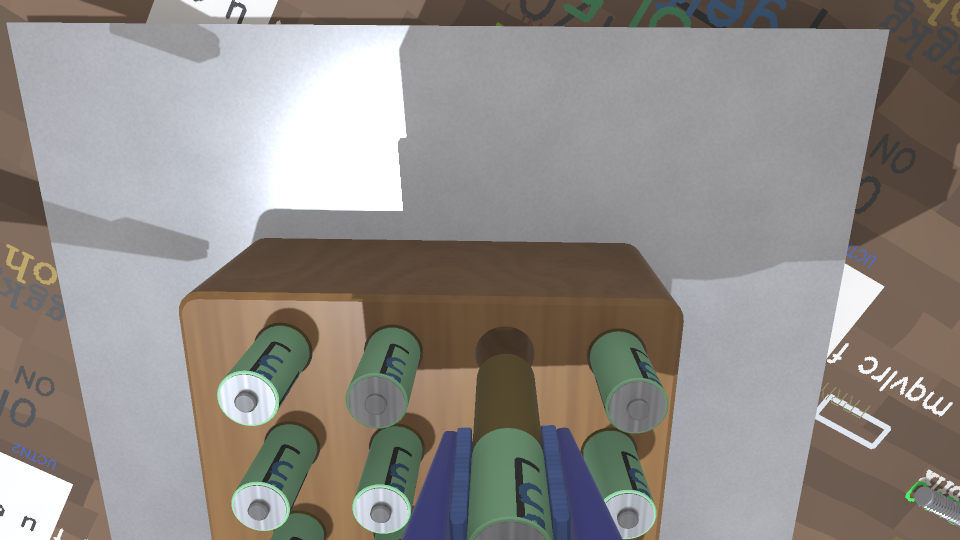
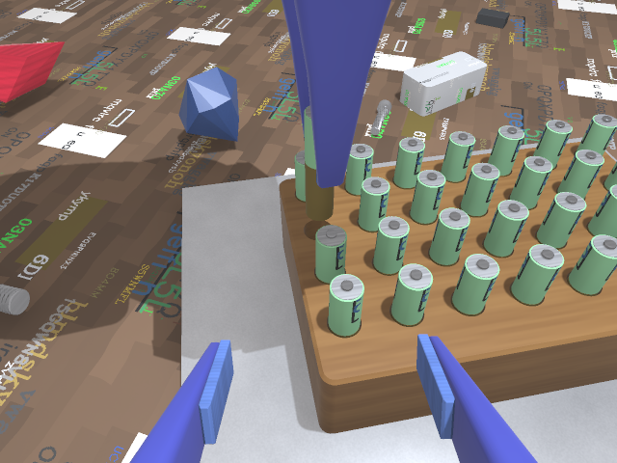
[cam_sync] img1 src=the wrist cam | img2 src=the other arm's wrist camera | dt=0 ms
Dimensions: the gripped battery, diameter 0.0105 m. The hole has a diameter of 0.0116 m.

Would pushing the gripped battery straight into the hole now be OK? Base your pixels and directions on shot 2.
Yes. It's lined up and straight, so guide it straight in.
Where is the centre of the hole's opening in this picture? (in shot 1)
[504, 353]
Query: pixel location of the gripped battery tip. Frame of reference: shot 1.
[505, 379]
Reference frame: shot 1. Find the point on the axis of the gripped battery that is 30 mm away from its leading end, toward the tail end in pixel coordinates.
[508, 481]
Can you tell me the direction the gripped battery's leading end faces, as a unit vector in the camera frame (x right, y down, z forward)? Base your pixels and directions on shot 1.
[0.02, -0.31, 0.95]
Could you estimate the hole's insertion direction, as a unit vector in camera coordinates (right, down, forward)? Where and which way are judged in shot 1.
[0.02, -0.31, 0.95]
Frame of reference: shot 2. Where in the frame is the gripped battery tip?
[319, 212]
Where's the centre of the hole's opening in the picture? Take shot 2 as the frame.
[318, 229]
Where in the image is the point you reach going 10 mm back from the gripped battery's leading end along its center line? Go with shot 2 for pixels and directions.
[319, 192]
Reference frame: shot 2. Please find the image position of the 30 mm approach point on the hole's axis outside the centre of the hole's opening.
[318, 170]
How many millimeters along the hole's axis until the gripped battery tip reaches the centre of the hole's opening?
9.6 mm
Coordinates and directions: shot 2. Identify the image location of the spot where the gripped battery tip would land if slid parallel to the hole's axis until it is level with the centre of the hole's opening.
[319, 229]
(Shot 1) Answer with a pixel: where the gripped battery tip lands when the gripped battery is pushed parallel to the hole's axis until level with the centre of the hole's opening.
[504, 355]
